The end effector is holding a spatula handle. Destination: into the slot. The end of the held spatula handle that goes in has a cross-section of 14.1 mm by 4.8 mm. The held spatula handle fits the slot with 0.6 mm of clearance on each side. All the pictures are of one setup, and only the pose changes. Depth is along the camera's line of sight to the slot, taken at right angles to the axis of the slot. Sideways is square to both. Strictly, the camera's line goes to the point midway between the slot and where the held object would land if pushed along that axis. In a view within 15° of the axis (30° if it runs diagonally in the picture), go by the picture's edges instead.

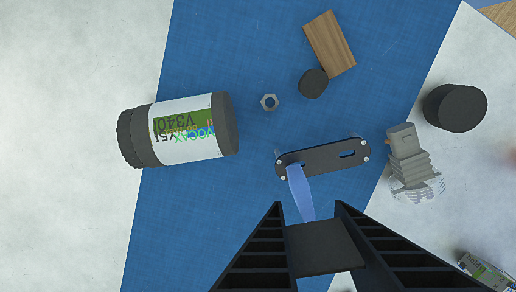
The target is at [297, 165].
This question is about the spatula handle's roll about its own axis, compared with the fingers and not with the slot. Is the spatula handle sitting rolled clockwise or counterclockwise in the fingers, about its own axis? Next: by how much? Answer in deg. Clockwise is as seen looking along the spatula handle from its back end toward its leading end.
10° counterclockwise

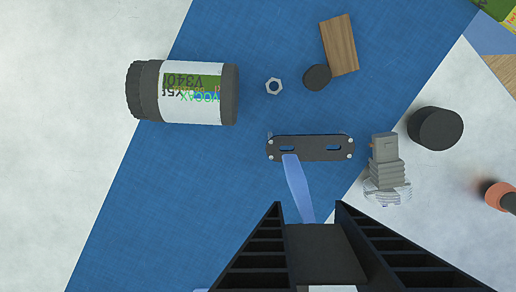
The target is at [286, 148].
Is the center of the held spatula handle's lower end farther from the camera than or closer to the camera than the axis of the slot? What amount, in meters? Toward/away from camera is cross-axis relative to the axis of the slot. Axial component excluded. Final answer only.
0.000 m
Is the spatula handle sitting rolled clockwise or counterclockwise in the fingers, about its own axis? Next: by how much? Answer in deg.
0°

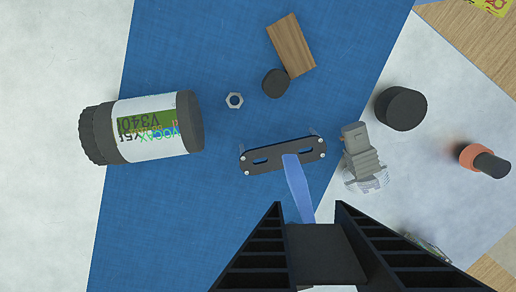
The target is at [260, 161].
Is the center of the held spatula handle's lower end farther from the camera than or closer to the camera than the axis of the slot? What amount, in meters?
0.004 m closer
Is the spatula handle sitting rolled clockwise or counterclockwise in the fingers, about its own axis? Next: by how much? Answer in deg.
0°

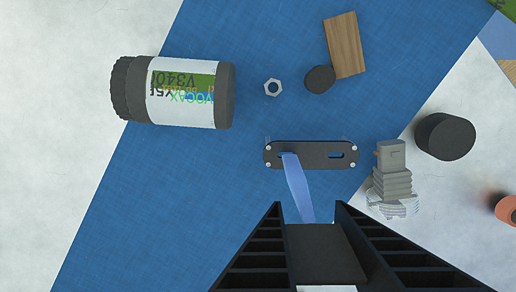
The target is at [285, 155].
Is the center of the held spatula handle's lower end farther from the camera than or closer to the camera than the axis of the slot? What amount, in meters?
0.001 m farther
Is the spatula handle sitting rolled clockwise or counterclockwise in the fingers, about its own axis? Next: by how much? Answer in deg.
0°

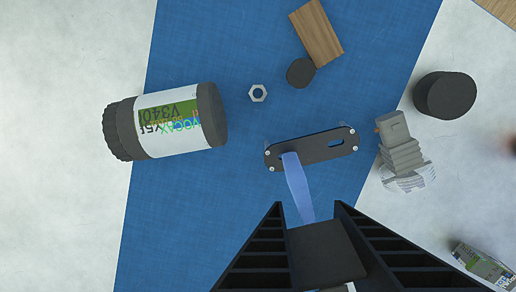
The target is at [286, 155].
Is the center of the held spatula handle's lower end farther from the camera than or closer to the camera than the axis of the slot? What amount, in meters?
0.001 m closer
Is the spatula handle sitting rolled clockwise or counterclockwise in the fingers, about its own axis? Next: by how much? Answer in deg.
14° counterclockwise

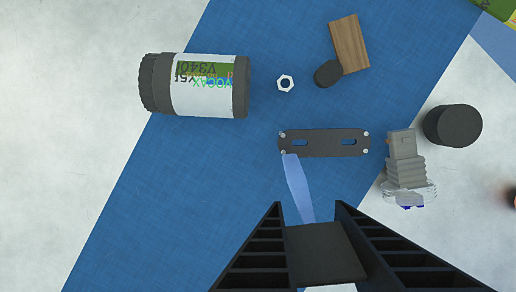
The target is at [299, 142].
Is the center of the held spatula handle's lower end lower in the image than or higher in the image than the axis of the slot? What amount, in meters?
0.011 m lower
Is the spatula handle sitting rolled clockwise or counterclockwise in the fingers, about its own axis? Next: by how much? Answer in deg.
6° counterclockwise

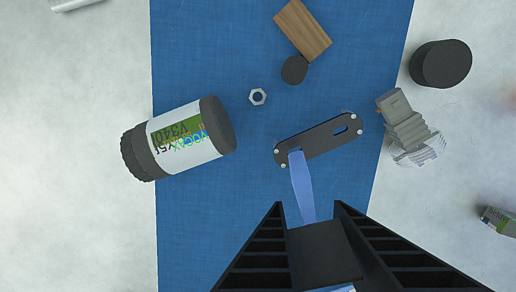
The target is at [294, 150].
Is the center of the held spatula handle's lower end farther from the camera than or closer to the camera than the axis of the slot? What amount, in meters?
0.002 m closer
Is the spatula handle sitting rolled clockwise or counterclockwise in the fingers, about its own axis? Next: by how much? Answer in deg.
16° counterclockwise

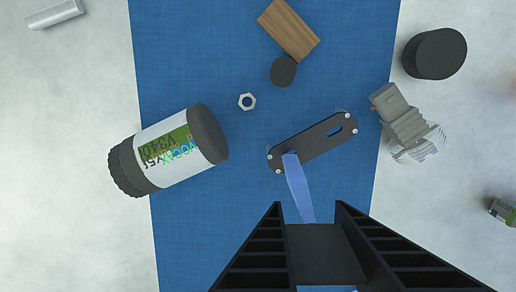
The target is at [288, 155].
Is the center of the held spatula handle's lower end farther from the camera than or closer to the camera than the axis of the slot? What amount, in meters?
0.000 m
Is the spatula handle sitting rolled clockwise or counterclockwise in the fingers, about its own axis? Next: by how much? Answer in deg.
0°
